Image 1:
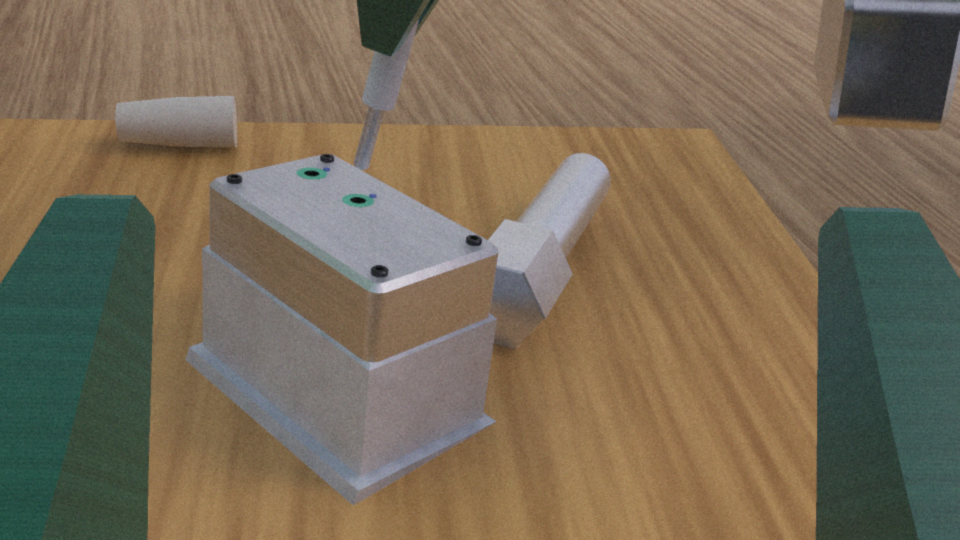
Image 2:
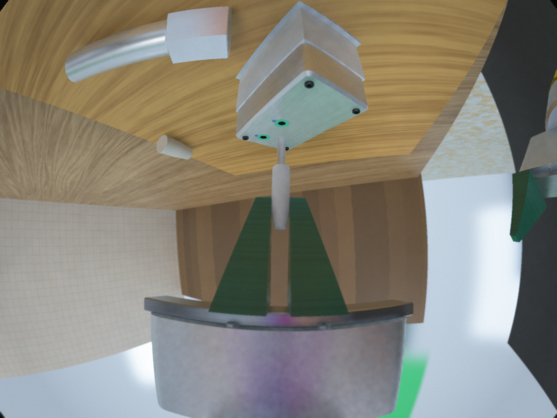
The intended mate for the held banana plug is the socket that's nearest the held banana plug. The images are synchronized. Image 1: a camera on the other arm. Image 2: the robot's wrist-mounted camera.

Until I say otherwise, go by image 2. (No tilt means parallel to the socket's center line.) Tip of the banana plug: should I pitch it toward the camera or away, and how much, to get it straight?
Toward, 11°
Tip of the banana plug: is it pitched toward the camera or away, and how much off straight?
Away, 11°
